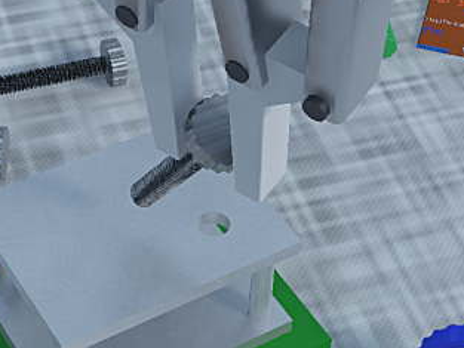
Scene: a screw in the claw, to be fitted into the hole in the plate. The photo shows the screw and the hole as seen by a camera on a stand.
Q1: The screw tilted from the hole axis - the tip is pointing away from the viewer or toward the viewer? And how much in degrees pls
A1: away, 25°
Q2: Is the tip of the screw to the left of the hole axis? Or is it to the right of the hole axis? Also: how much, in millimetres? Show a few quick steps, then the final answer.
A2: Tip at (142, 194), hole at (213, 223)
Gap along the axis ≈ 11.1 mm
Pushed straight in, it lands at (142, 230)
Its miss has a component of 70.9 px to the left
Scale that way ≈ 4.7 px/mm
Offset = 70.9 / 4.7 = 15.1 mm
Answer: left, 15.1 mm
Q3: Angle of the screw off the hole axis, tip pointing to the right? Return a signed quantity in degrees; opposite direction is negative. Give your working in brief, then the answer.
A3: Tip at (142, 194)
30 mm back along its center line: (201, 149)
If it were straight, that would be at (144, 87)
The difference has a component of 59.4 px to the right
At about 5.21 px/mm, that's 59.4 / 5.21 = 11.4 mm
Its tail end leans asin(11.4 / 30) = 22° that way, so its tip points to the left
Answer: -22
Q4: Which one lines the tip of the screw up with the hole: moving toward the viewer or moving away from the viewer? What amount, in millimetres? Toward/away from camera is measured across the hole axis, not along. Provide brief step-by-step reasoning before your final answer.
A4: Tip at (142, 194), hole at (213, 223)
Gap along the axis ≈ 11.1 mm
Pushed straight in, it lands at (142, 230)
Its miss has a component of 8.6 px toward the viewer
Scale that way ≈ 3.47 px/mm
Offset = 8.6 / 3.47 = 2.5 mm
Answer: away, 2.5 mm
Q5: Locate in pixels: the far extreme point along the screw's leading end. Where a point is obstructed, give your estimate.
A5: (145, 182)
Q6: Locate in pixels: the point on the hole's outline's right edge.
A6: (230, 224)
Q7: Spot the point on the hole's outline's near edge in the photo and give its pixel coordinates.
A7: (213, 236)
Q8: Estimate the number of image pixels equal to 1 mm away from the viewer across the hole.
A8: 3.4
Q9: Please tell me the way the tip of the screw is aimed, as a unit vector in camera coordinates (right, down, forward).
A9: [-0.45, 0.34, 0.82]
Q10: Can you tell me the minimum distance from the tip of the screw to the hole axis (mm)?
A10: 15.3 mm
